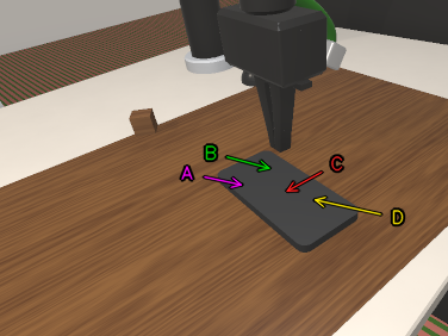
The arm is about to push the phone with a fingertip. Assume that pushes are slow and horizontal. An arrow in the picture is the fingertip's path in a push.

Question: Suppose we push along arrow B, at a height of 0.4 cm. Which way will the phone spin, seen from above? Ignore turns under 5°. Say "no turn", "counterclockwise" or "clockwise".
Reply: clockwise
